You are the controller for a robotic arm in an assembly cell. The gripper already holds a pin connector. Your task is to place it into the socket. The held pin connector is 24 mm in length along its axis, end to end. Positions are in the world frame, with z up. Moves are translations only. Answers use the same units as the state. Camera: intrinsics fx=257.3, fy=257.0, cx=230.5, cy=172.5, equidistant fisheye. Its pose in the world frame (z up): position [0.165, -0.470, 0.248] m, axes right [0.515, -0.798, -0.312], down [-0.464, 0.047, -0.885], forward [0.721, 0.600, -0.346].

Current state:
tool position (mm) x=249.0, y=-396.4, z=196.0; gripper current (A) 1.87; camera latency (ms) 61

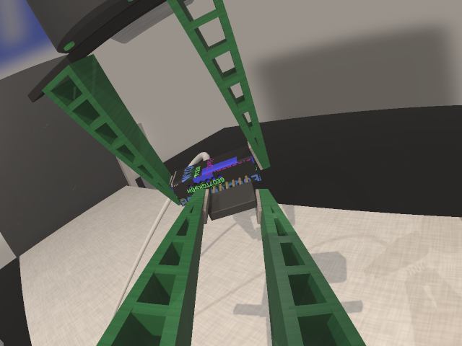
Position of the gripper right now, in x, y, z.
x=249.0, y=-396.4, z=196.0
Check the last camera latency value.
61 ms
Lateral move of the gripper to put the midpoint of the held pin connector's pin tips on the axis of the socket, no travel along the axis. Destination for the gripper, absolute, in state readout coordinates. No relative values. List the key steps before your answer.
Now at x=249.0, y=-396.4, z=196.0
Move by x=-7.4, y=11.8, z=1.7
x: 249.0 - 7.4 = 241.6
y: -396.4 + 11.8 = -384.6
z: 196.0 + 1.7 = 197.7
So: x=241.6, y=-384.6, z=197.7
